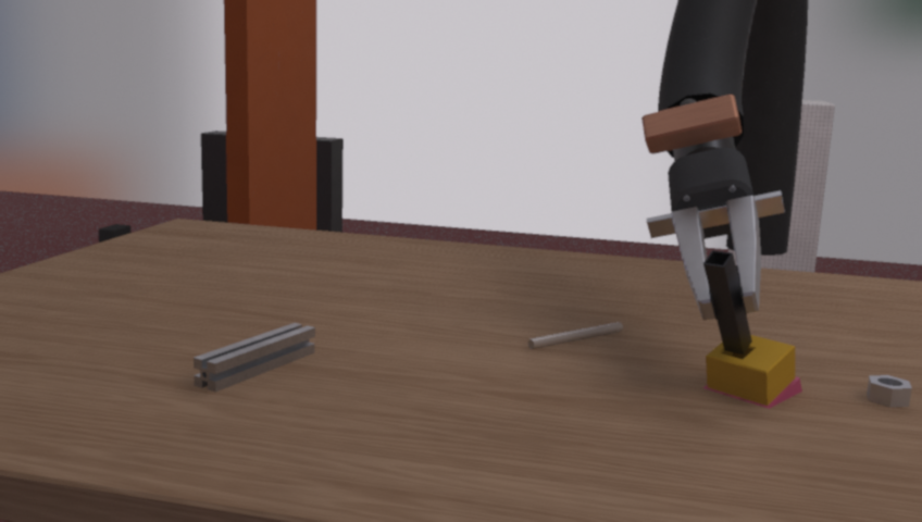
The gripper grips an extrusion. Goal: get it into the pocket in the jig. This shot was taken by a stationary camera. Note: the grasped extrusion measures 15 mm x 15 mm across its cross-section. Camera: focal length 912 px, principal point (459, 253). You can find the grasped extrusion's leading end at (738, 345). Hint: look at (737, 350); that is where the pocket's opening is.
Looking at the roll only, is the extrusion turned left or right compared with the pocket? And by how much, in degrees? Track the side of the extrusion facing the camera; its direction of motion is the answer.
right, 4°
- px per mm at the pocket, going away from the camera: 0.7
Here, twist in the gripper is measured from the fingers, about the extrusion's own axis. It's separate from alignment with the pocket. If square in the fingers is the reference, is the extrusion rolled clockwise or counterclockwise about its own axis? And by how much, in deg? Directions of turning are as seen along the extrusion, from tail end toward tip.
clockwise, 30°
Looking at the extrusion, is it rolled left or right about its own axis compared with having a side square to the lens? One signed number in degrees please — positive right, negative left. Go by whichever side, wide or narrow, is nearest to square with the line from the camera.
-32
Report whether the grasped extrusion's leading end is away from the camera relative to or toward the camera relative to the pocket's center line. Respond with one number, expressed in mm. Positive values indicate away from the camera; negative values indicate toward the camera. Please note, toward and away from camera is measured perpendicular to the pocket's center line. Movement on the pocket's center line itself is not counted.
+2.4
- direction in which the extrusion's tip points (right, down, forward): [0.33, 0.78, 0.53]
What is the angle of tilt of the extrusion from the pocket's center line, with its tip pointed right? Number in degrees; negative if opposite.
+8
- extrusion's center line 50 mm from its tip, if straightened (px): (735, 281)
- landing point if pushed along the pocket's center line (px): (738, 348)
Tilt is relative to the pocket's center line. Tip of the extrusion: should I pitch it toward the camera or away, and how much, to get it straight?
Toward, 13°
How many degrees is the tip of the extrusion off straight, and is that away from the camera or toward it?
13°, away from the camera
